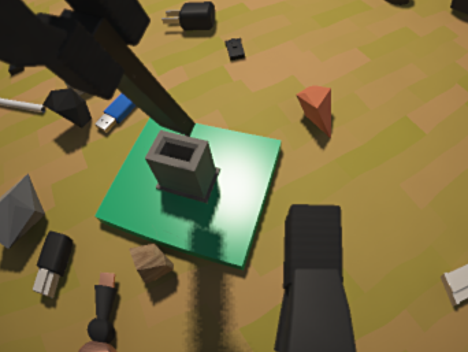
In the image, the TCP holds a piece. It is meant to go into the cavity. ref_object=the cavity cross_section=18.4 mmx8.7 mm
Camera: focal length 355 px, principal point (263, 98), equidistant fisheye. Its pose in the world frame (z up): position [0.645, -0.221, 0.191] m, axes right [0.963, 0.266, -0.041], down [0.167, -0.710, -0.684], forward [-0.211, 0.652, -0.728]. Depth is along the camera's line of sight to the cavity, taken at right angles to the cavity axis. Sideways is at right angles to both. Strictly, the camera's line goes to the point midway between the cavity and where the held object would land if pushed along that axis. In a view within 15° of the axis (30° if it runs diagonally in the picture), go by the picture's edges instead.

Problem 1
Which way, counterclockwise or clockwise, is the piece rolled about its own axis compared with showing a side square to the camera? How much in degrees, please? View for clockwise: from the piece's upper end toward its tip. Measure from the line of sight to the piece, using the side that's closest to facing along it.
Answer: counterclockwise, 21°
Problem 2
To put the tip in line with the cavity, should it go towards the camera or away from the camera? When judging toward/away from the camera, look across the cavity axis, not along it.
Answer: away
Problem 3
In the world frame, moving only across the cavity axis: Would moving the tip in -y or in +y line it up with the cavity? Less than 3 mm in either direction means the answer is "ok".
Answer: ok
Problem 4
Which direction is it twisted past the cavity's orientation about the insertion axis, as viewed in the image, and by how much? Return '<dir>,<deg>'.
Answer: clockwise,6
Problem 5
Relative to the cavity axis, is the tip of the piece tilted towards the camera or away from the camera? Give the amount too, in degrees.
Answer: away, 17°
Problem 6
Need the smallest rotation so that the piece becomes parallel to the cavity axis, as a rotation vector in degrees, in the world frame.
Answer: [-21, -1, 0]
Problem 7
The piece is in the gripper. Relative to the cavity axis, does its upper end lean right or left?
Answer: left
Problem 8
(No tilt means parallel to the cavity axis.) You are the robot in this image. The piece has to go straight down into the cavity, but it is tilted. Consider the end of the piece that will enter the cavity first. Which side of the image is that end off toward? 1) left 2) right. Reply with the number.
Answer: 2
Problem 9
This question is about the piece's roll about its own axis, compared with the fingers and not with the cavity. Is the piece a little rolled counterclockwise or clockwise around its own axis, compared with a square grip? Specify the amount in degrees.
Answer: clockwise, 2°
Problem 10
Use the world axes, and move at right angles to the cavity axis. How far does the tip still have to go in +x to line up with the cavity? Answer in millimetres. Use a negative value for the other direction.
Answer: -7.1
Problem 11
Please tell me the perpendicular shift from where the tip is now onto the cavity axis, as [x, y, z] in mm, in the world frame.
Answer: [-7.1, 0.4, 0.0]
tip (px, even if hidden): (177, 125)
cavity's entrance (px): (176, 149)
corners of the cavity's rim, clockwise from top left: (164, 139), (194, 146), (188, 160), (158, 152)
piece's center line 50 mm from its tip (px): (131, 80)
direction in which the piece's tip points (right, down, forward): [0.12, 0.38, 0.92]
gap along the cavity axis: 23.5 mm
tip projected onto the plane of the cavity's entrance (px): (187, 153)
